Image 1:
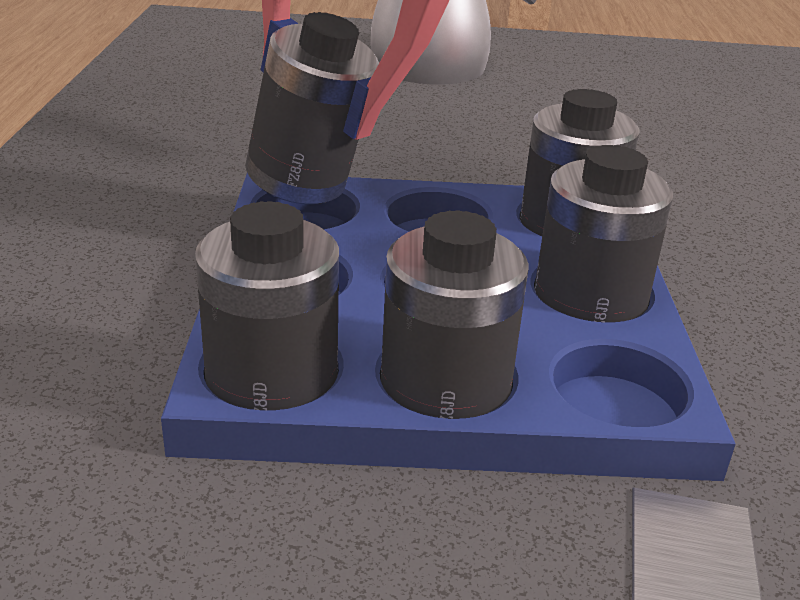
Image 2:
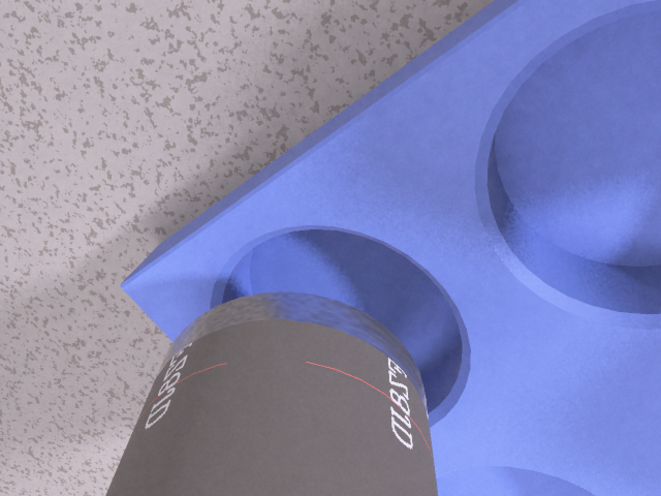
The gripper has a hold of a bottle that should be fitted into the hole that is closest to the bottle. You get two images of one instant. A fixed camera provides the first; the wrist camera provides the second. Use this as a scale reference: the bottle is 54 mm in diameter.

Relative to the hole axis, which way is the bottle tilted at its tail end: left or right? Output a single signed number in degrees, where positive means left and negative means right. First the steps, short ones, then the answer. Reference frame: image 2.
Leading end at [291, 399]
20 mm back along its center line: [281, 474]
If it were straight, that would be at [255, 475]
The difference has a component of 22.8 px right
At about 5.61 px/mm, that's 22.8 / 5.61 = 4.1 mm
Its tail end leans asin(4.1 / 20) = 12° that way, so its leading end points left
=> -12

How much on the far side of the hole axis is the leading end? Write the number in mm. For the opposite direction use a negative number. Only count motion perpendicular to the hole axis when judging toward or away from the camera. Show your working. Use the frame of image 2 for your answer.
Image 2: leading end at [291, 399], hole at [334, 344]
Image 1: leading end at [295, 176], hole at [305, 204]
Let g be the gap along the axis, d the offset away from image 2's camera, and s the offset to the right in image 2
s ≈ -3.2 mm
In image 2 it looks 13.8 mm out along the axis: 0.67 g + 0.74 d + 0.01 s = 13.8
In image 1 it looks 14.8 mm out along the axis: 0.89 g - 0.19 d - 0.41 s = 14.8
Solving: g = 16.0 mm, d = 4.2 mm
=> 4.2

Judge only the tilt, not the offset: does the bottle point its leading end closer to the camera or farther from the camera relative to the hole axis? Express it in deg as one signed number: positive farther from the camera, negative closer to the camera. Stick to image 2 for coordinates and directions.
8
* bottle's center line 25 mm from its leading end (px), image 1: [305, 136]
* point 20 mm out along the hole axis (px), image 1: [305, 170]
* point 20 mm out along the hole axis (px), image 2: [306, 406]
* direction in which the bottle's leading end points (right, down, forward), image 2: [0.04, -0.46, 0.88]
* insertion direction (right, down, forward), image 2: [0.28, -0.50, 0.82]
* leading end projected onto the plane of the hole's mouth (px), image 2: [315, 350]
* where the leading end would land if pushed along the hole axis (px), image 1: [295, 203]

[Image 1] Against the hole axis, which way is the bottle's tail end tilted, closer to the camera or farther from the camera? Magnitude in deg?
7° closer

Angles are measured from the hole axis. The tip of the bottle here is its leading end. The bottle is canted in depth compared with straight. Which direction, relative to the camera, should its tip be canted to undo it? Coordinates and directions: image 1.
Toward the camera
